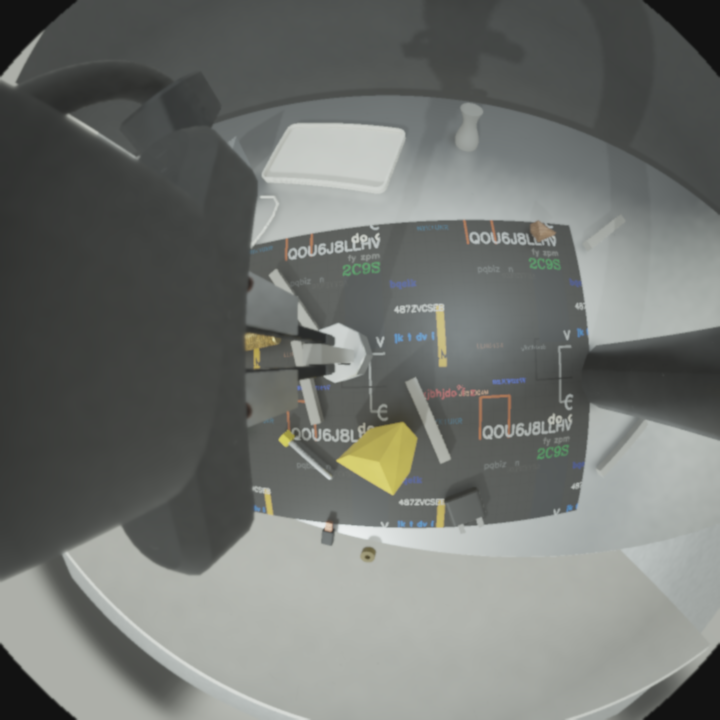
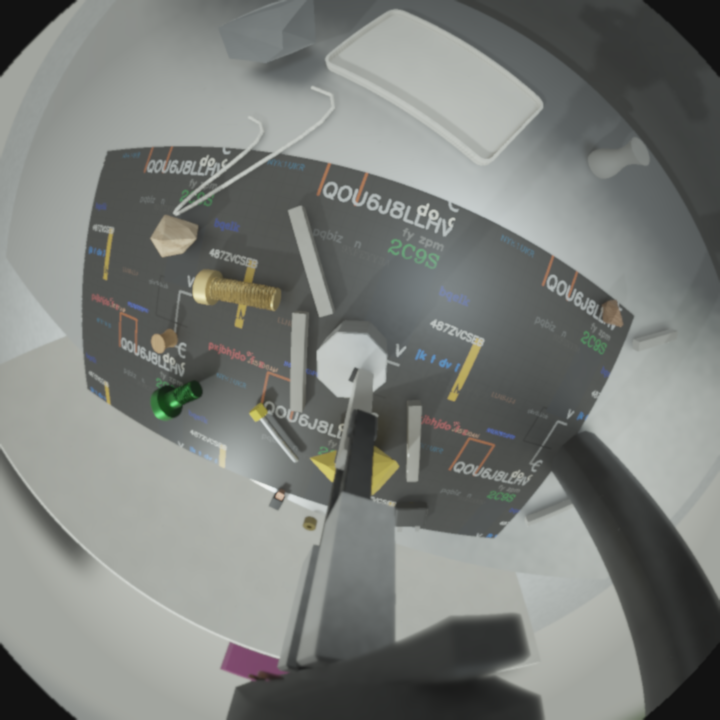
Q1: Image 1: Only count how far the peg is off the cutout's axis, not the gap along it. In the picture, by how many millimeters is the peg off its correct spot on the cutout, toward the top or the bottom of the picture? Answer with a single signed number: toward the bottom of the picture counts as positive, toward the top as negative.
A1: -2 mm
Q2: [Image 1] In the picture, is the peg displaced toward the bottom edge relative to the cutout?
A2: No
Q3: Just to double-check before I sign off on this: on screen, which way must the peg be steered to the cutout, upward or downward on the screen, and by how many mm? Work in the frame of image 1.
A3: Downward, 2 mm
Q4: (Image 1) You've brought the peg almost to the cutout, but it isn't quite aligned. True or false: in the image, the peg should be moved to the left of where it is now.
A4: True
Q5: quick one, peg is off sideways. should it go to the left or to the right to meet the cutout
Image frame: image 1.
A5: to the left
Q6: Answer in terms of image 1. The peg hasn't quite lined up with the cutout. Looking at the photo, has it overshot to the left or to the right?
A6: It has overshot to the right.
